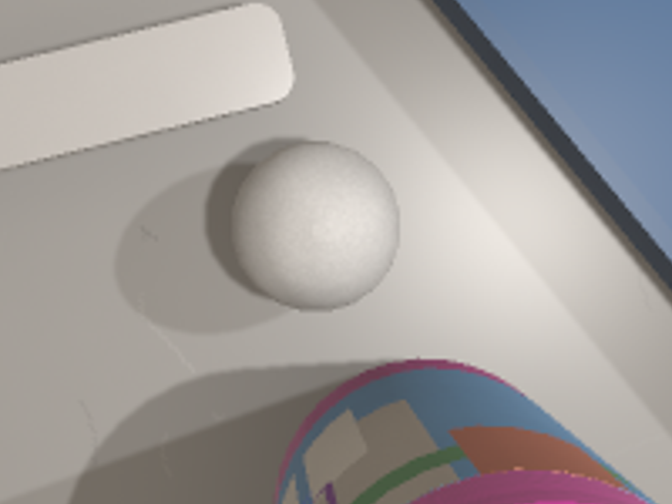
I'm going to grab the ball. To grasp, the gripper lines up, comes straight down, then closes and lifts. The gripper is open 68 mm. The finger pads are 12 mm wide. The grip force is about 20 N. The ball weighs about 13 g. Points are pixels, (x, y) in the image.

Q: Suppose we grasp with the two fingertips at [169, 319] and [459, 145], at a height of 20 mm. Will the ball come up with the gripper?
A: Yes.
